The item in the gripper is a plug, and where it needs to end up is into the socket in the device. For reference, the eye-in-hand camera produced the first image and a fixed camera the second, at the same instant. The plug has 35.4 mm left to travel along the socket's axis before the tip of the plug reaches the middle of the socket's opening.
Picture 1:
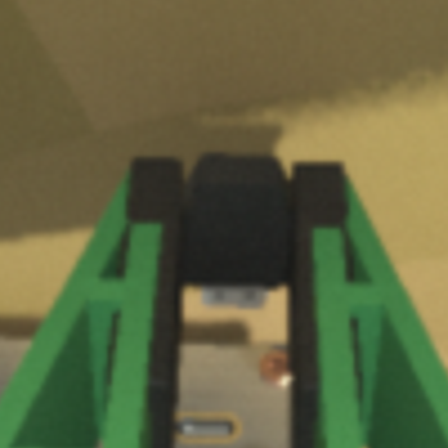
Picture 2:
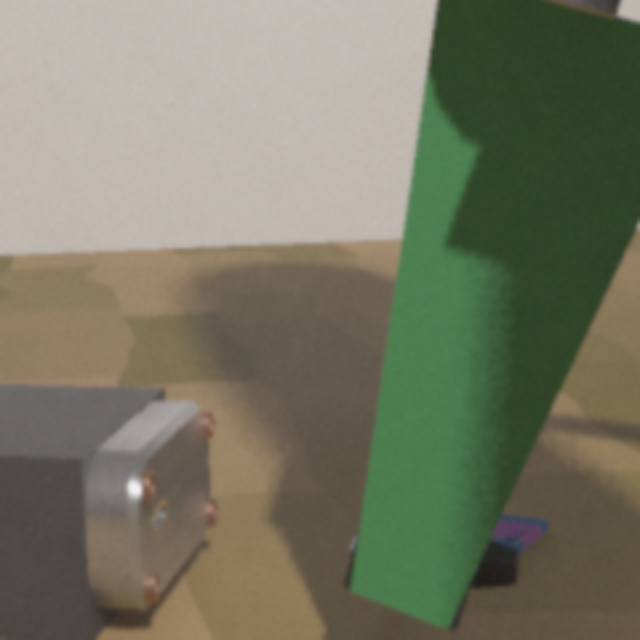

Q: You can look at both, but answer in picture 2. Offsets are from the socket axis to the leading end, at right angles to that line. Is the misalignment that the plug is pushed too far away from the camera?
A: No
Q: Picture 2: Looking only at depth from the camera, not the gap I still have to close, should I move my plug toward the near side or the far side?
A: Toward the far side.
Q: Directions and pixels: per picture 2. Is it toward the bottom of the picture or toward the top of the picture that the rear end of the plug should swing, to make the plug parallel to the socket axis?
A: Up
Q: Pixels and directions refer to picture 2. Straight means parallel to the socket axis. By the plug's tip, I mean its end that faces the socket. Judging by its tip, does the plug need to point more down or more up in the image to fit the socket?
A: down
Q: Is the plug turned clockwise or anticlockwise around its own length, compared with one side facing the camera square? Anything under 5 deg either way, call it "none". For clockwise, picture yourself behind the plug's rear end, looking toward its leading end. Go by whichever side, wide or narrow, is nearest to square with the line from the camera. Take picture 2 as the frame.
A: Anticlockwise
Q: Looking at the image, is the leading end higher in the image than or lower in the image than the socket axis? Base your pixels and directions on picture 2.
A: Lower
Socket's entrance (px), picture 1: [205, 427]
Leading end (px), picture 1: [234, 300]
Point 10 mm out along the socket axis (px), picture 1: [204, 399]
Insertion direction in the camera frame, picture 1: [-0.03, 0.60, 0.80]
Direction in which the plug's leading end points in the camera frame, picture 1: [-0.04, 0.63, 0.77]
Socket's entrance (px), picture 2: [159, 517]
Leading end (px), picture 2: [351, 548]
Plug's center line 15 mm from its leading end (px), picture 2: [439, 558]
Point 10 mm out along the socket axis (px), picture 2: [213, 520]
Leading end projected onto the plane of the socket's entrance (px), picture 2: [155, 537]
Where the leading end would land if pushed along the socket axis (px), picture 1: [232, 412]
